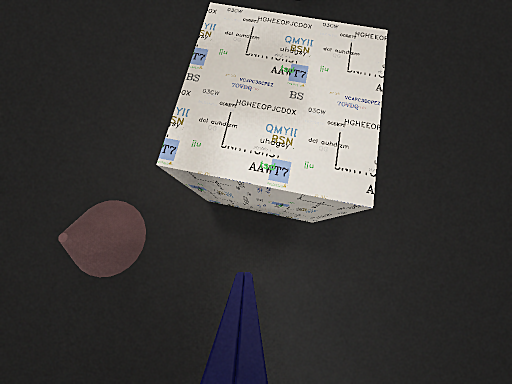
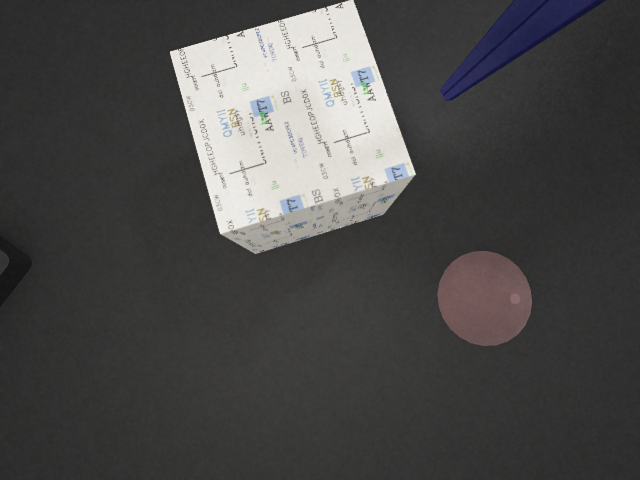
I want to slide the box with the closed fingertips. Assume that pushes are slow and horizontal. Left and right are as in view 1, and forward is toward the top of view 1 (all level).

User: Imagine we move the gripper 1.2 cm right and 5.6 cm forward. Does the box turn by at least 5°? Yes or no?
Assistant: No

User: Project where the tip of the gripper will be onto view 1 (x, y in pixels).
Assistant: (264, 176)

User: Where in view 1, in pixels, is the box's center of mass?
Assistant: (273, 138)

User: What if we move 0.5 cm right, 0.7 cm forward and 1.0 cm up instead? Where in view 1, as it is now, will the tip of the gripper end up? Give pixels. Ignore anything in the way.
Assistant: (253, 264)

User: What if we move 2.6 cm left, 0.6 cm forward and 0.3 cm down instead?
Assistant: (199, 262)

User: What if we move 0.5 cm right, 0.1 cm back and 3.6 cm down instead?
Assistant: (254, 266)

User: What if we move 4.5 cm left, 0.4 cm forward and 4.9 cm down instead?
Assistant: (191, 257)
